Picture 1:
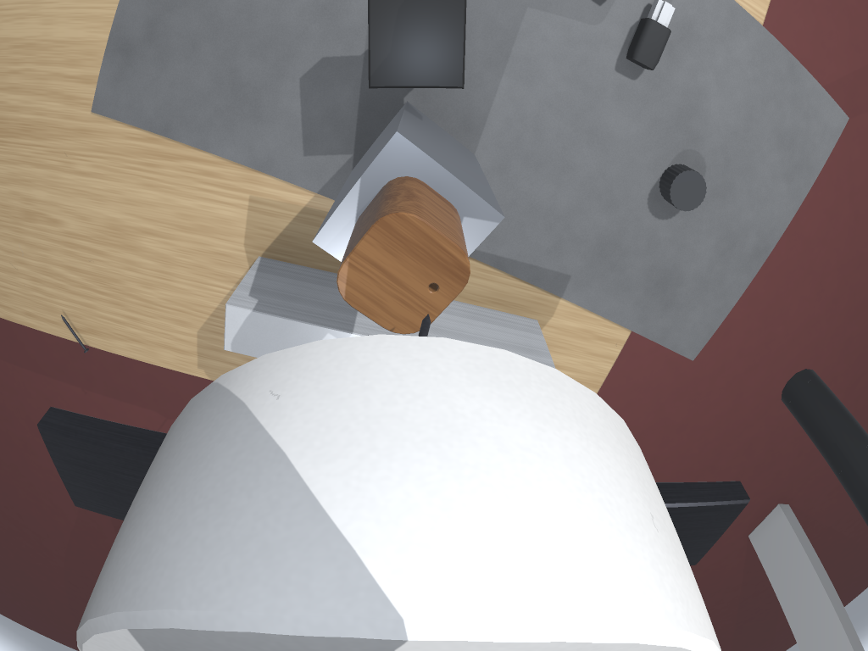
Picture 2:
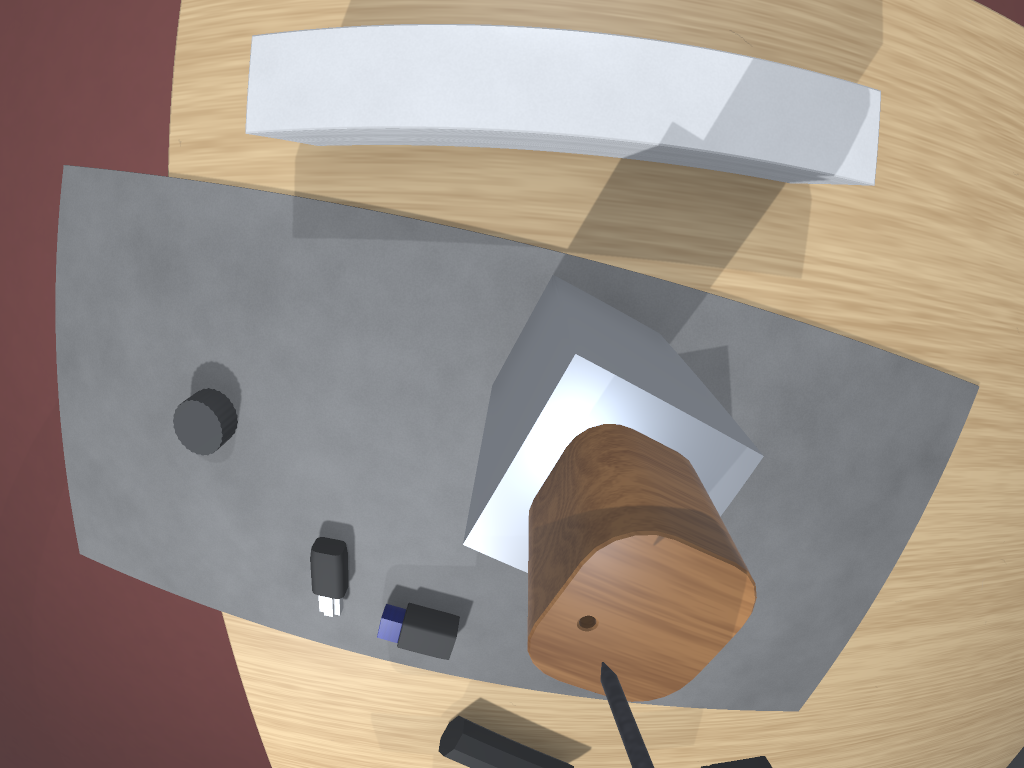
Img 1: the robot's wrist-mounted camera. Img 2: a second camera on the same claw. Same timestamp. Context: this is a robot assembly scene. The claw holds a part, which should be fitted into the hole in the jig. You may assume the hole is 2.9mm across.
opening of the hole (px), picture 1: [433, 288]
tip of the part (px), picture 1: [428, 314]
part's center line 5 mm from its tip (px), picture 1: [425, 324]
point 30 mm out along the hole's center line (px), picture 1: [435, 343]
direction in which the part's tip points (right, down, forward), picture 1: [0.13, -0.58, 0.81]
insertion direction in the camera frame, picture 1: [-0.02, -0.52, 0.85]
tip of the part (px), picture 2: [602, 662]
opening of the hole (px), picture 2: [587, 623]
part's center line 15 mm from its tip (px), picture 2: [630, 733]
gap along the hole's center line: 11.8 mm
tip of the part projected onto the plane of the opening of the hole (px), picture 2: [595, 611]
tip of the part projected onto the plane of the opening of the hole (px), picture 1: [428, 295]

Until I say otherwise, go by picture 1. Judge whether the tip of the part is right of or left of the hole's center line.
left

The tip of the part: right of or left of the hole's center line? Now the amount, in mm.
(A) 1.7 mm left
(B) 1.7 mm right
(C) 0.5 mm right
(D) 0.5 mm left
A

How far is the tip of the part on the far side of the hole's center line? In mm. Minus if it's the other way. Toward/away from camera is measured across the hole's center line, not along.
2.3

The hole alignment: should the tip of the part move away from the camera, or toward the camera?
toward

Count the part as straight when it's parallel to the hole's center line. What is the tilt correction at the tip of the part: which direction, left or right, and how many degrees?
Left, 9.0°

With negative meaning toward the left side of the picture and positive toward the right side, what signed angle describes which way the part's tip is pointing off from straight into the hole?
+9.0°

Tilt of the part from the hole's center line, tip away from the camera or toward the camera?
toward

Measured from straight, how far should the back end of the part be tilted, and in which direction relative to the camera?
3.9°, toward the camera
